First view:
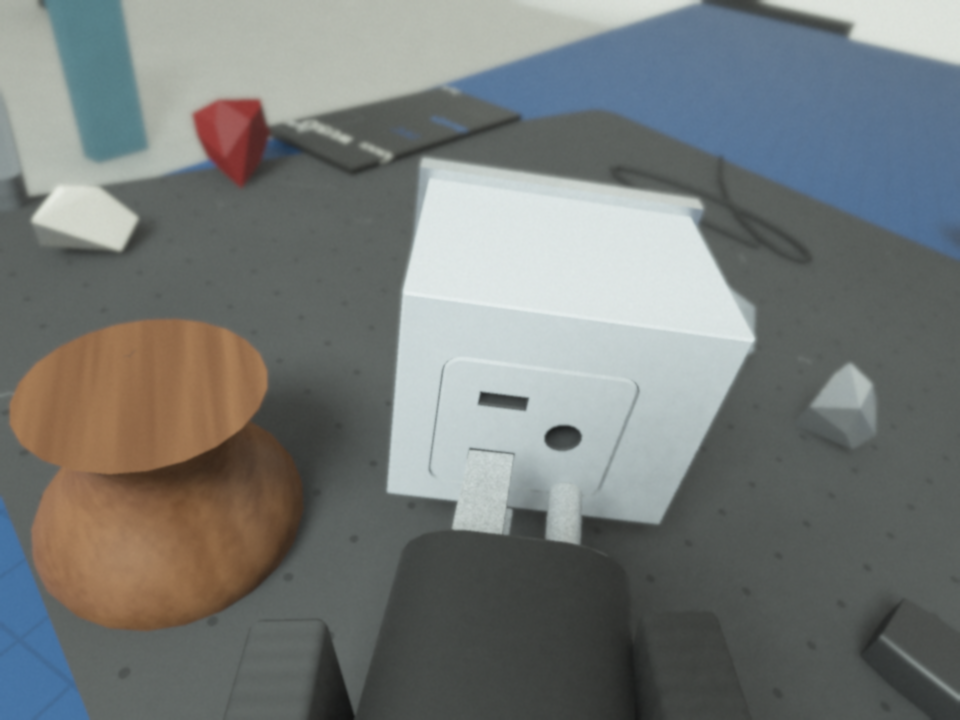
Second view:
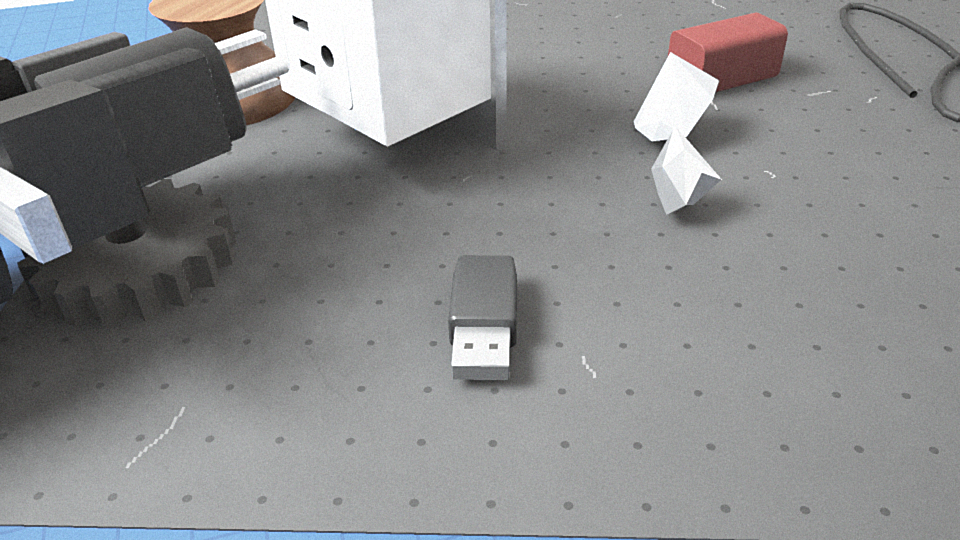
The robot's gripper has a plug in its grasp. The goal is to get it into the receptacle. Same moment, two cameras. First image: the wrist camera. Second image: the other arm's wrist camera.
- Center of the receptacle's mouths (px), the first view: [527, 433]
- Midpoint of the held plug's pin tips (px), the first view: [526, 485]
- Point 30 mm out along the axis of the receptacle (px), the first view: [534, 602]
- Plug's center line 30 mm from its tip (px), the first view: [500, 697]
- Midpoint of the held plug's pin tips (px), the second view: [276, 60]
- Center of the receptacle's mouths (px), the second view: [314, 50]
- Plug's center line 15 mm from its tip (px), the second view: [225, 78]
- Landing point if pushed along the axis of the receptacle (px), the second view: [312, 47]
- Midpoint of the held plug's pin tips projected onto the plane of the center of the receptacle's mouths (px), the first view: [524, 430]
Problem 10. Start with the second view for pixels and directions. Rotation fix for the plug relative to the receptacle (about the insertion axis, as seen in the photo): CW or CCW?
CW
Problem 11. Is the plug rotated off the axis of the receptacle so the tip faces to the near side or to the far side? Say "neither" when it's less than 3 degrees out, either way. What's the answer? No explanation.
Near side
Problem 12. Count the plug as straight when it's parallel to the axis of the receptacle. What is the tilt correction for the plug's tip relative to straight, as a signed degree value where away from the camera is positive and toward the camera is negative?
+7°
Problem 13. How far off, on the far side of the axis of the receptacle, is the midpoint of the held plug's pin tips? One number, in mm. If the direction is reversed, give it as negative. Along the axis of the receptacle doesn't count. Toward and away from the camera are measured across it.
0.4
